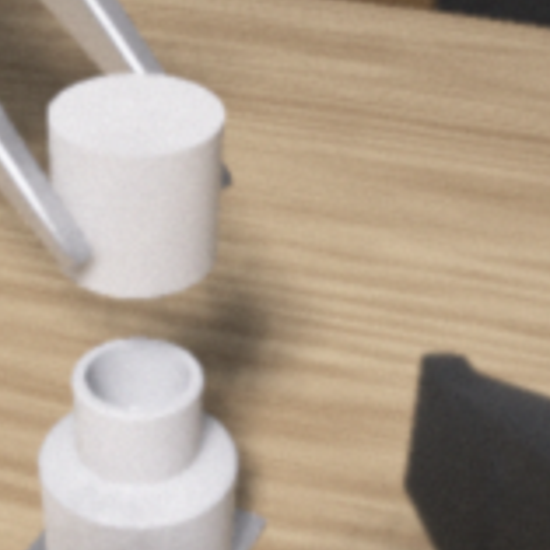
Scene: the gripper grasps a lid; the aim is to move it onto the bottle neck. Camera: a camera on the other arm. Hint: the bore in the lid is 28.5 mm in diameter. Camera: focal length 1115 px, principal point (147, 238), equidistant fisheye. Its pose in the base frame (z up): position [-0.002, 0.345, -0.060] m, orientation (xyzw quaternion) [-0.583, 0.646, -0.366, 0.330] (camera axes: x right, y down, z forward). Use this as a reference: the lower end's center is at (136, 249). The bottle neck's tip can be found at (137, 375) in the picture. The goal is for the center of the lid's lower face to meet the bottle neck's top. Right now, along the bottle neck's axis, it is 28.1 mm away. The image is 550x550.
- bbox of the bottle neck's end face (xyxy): [75, 338, 200, 415]
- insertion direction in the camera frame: [0.00, 0.86, 0.51]
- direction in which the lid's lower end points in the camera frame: [0.00, 0.83, 0.56]
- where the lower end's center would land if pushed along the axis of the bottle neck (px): (137, 365)
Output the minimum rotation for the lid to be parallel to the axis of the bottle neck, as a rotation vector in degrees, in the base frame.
[0, 3, 0]
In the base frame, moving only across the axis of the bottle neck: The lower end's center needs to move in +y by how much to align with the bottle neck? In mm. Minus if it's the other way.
0
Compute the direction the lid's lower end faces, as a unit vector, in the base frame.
[0.06, 0.00, -1.00]
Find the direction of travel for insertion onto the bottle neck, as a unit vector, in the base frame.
[0.00, 0.00, -1.00]
